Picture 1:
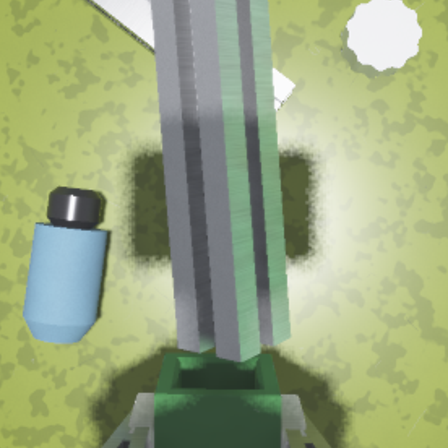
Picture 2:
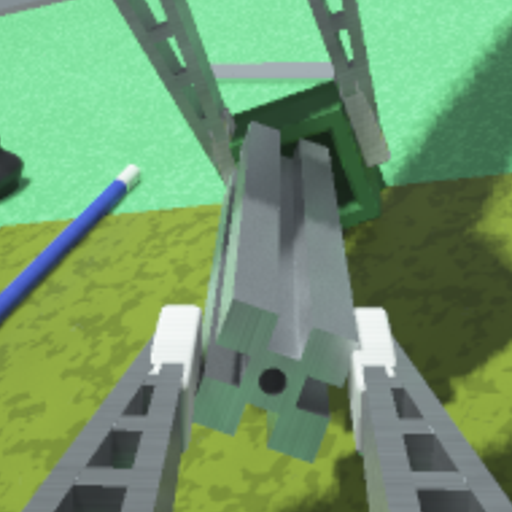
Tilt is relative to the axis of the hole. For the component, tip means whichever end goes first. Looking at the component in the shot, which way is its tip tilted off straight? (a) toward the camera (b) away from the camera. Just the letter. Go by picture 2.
b
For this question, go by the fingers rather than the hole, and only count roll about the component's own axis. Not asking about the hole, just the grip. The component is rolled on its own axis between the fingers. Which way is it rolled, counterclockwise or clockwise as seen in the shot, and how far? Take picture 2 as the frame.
Clockwise, 19°
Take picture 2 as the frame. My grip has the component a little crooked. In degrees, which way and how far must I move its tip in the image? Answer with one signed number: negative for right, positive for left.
-4°
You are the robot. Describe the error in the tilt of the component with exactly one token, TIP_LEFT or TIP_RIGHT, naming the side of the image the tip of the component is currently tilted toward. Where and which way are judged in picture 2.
TIP_LEFT
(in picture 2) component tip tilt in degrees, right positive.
-4
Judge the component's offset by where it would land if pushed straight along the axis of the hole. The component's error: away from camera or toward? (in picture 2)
Toward the camera.
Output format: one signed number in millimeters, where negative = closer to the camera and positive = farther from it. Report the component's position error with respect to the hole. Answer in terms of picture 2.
-4.5
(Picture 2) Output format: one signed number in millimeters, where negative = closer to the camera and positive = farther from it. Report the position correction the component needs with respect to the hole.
4.5
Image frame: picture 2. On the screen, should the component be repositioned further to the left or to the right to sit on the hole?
It should be repositioned further to the right.
